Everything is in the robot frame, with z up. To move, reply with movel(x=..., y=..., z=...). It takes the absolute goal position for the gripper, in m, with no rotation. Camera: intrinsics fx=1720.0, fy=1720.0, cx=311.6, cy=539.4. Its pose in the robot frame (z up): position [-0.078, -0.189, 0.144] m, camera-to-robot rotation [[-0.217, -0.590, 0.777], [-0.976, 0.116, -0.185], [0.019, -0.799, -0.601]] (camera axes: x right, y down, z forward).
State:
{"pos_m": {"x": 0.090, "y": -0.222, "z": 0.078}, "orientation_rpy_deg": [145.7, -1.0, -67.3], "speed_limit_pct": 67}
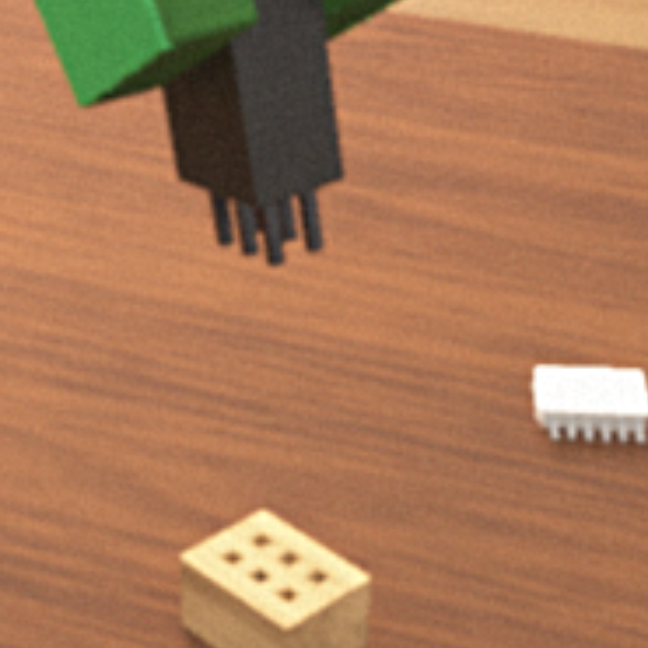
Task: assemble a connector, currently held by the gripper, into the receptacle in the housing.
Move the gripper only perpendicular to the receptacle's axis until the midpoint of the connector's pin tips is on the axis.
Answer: movel(x=0.089, y=-0.223, z=0.078)
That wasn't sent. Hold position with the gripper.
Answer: movel(x=0.090, y=-0.222, z=0.078)
